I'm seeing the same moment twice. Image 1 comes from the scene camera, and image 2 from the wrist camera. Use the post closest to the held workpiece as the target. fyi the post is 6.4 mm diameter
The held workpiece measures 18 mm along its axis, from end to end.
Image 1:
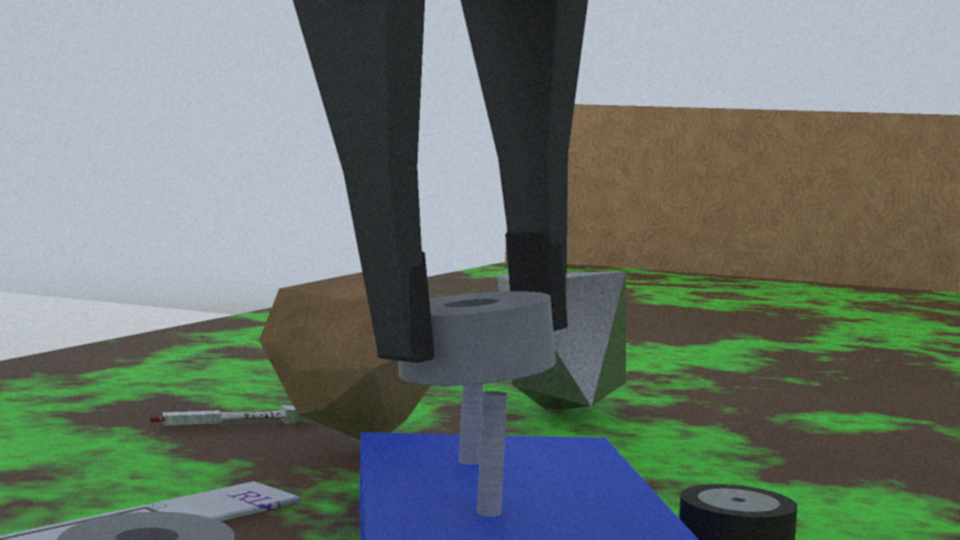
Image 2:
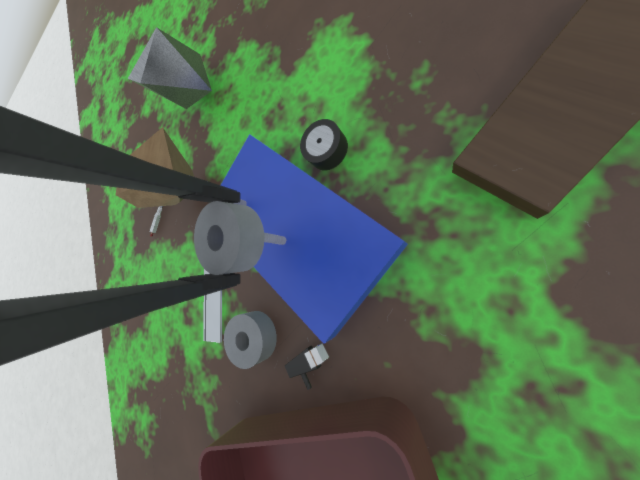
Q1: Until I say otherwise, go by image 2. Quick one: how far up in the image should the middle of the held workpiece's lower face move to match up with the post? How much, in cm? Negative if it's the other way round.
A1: 0.3
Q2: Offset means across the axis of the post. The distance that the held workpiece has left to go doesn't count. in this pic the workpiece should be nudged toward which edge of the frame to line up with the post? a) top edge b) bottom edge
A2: a
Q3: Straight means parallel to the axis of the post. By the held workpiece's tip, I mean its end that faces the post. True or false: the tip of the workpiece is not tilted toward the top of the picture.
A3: False
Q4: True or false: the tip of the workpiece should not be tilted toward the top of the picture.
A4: True
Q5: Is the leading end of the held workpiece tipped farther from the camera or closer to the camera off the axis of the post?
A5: closer
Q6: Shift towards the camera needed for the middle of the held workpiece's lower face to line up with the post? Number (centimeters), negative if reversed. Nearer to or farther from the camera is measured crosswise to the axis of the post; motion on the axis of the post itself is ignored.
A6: 0.4
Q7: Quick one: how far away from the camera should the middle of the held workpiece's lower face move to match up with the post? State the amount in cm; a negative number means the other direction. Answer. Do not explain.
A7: -0.4
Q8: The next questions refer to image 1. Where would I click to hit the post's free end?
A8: (494, 393)
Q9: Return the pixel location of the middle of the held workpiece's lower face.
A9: (477, 369)
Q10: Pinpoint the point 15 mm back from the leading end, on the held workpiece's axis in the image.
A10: (472, 313)
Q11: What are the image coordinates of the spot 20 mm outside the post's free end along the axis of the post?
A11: (498, 317)
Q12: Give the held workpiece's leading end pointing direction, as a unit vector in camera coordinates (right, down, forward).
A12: [0.09, 0.99, 0.10]
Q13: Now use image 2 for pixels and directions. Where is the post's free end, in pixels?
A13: (252, 235)
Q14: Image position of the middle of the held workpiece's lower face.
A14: (240, 238)
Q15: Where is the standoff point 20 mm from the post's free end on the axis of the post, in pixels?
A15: (228, 230)
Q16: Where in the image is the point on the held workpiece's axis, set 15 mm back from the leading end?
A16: (219, 238)
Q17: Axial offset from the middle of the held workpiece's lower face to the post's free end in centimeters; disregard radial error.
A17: 0.6 cm
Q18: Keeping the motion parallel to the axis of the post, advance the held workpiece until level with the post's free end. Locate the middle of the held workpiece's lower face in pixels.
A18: (247, 239)
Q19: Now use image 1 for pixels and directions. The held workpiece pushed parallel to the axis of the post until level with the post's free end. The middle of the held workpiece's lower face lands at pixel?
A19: (476, 391)
